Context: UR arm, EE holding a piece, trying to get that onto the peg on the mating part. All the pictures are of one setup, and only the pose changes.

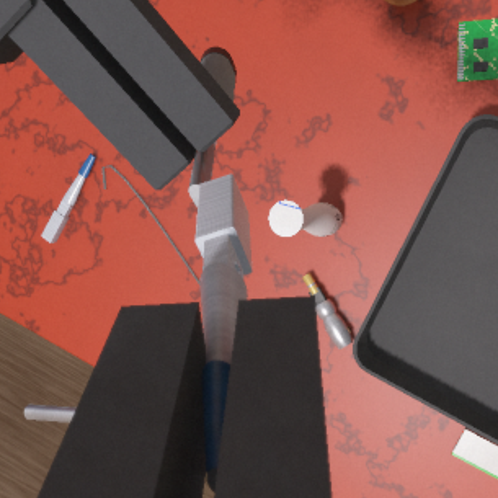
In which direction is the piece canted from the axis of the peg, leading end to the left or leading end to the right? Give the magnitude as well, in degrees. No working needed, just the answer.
Left, 2°

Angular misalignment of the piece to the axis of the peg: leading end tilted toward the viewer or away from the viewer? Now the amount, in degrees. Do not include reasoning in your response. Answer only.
Away, 1°

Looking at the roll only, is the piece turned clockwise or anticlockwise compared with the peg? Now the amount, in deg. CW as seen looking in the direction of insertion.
Clockwise, 3°

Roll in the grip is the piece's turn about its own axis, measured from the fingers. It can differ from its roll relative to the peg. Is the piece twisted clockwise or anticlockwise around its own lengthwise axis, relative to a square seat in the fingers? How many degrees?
Anticlockwise, 14°
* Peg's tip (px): [198, 196]

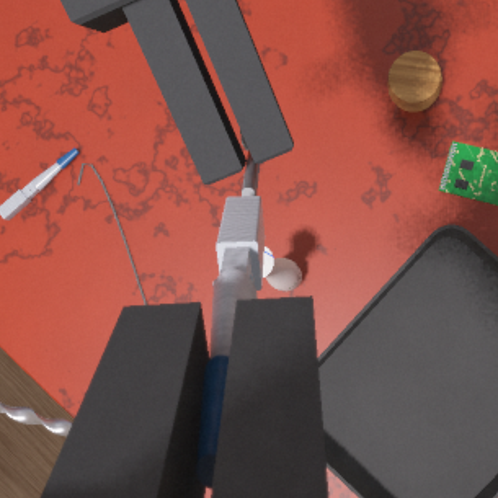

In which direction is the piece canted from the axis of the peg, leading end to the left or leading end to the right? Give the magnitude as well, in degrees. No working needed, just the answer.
0°

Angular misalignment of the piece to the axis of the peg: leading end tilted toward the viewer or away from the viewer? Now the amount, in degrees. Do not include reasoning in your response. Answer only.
0°

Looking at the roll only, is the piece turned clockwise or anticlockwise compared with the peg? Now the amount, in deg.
0°

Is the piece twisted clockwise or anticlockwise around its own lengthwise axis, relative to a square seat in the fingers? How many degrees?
0°

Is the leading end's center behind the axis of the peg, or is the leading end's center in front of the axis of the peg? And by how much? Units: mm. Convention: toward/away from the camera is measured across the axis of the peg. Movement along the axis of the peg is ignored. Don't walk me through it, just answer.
0.0 mm
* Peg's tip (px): [248, 199]

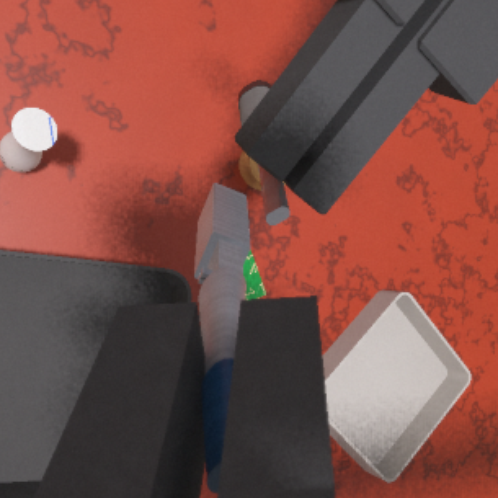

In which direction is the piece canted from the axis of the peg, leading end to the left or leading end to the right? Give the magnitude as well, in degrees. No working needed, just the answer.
0°

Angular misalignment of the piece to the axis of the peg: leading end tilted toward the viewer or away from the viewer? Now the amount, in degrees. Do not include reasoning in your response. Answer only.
0°

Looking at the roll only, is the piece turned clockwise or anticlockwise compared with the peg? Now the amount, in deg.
Anticlockwise, 36°

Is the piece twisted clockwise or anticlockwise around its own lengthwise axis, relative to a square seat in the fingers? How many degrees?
Clockwise, 28°

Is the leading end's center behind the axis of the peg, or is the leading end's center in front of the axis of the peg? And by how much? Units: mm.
In front, 2.5 mm
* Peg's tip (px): [277, 216]

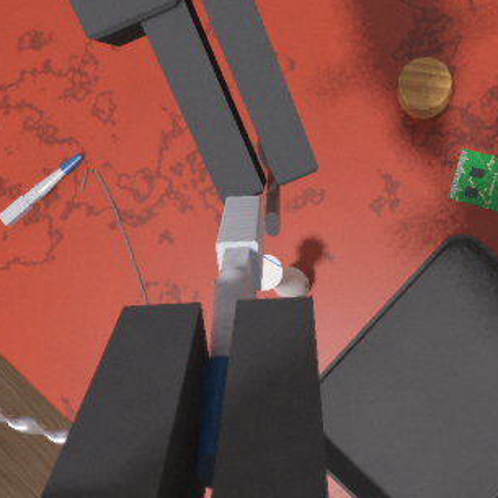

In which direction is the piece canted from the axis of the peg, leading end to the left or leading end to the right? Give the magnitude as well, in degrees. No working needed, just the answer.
0°

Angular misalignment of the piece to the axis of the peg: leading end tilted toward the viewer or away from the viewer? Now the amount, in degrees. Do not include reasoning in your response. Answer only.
0°

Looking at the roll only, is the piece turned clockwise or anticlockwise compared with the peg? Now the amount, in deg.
0°

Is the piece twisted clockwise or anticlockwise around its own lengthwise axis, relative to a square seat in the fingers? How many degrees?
0°

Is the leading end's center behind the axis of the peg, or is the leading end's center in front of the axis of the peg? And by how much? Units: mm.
In front, 1.2 mm
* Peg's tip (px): [272, 224]
